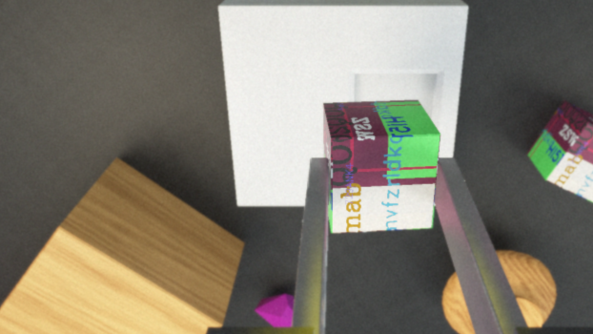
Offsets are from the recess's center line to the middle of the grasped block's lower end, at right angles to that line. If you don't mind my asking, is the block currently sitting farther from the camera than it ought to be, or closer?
closer

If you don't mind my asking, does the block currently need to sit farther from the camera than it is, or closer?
farther

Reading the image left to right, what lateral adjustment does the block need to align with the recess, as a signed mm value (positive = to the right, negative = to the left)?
+9.1 mm

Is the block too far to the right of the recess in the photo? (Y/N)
N

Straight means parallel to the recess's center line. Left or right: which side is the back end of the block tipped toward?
Right

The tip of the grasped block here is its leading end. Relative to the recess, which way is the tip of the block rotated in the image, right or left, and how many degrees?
Left, 5 degrees

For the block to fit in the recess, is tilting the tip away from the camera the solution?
Yes
